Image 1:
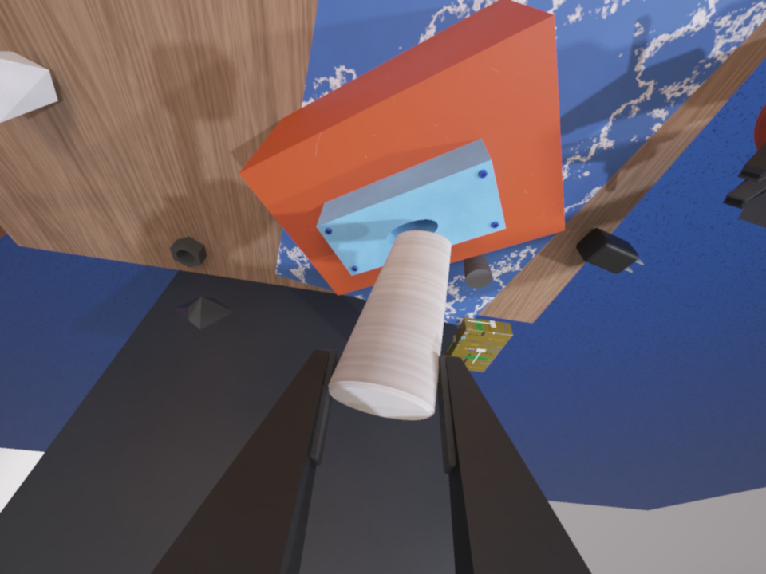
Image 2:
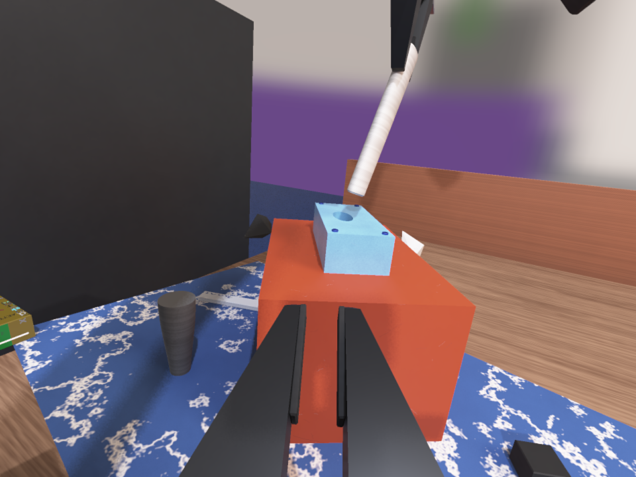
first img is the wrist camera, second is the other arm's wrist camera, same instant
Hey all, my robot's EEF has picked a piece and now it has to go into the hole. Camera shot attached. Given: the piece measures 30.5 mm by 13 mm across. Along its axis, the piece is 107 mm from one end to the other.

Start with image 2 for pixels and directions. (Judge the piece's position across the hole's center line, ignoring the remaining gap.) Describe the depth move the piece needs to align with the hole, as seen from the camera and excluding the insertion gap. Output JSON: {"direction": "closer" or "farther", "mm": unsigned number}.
{"direction": "farther", "mm": 7.5}
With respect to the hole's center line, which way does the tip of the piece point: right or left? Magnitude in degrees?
left, 15 deg
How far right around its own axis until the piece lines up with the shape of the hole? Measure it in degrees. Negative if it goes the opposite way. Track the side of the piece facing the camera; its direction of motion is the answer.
25
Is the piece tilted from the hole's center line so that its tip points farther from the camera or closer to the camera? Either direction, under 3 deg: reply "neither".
closer
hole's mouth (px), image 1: (411, 232)
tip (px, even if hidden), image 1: (423, 241)
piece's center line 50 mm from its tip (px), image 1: (409, 290)
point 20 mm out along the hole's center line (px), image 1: (412, 253)
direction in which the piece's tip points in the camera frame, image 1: [0.22, -0.54, 0.81]
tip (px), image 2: (355, 194)
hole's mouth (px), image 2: (342, 216)
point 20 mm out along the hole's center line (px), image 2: (345, 191)
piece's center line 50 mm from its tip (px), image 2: (379, 130)
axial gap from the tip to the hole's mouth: 2.01 cm
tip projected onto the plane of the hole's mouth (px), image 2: (352, 219)
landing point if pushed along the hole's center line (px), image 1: (422, 220)
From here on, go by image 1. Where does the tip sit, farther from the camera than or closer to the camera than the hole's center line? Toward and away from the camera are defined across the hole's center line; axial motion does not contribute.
closer
